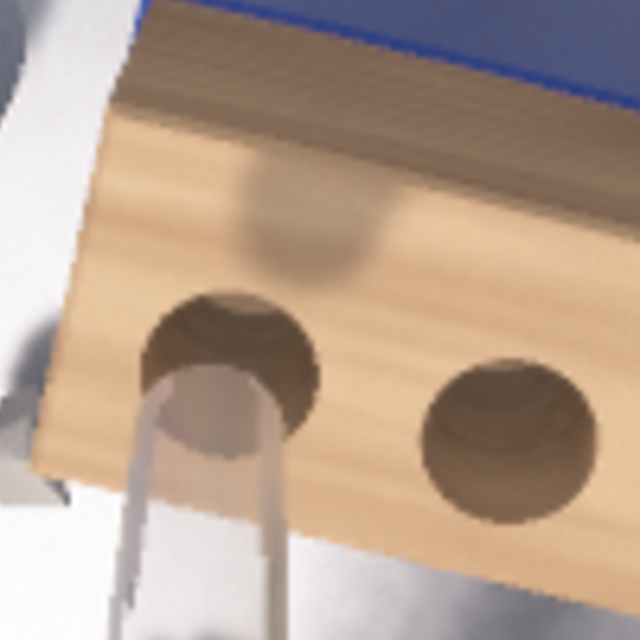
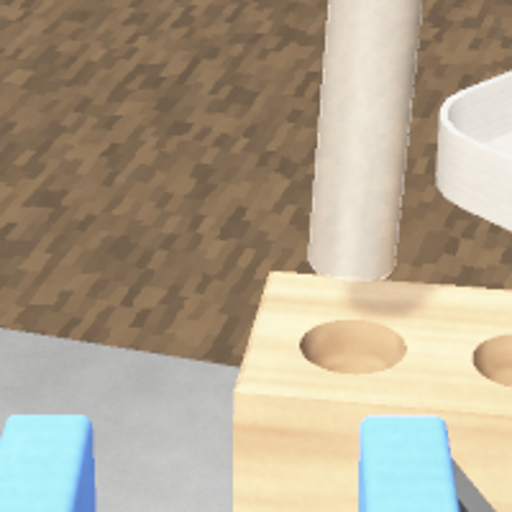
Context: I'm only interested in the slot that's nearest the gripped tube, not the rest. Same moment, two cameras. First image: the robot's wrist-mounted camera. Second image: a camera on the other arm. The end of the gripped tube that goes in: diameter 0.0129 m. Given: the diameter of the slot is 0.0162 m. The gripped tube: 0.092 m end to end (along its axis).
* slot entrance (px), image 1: (229, 376)
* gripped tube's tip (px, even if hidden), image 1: (209, 431)
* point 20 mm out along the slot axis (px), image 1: (213, 459)
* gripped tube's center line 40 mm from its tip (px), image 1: (198, 616)
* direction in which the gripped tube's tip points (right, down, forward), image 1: [0.00, -0.45, 0.90]
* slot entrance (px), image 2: (353, 346)
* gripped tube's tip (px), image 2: (351, 266)
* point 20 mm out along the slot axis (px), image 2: (357, 228)
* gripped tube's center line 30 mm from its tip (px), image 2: (368, 74)
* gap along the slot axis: 13.7 mm
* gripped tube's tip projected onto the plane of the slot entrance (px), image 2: (347, 346)
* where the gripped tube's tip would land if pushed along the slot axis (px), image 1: (220, 376)

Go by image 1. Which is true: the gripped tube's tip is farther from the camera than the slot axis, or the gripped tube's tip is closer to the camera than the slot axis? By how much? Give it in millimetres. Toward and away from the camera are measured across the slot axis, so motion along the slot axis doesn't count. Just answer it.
farther, 0.2 mm

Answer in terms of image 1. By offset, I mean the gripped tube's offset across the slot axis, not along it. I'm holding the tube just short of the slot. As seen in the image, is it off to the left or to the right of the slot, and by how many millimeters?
To the left, 0.8 mm

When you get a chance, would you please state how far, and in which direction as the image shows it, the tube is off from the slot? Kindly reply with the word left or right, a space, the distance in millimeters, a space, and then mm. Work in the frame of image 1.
left 0.8 mm

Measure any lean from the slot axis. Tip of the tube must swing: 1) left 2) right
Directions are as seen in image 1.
2

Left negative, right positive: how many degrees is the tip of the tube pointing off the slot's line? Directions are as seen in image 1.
-3°
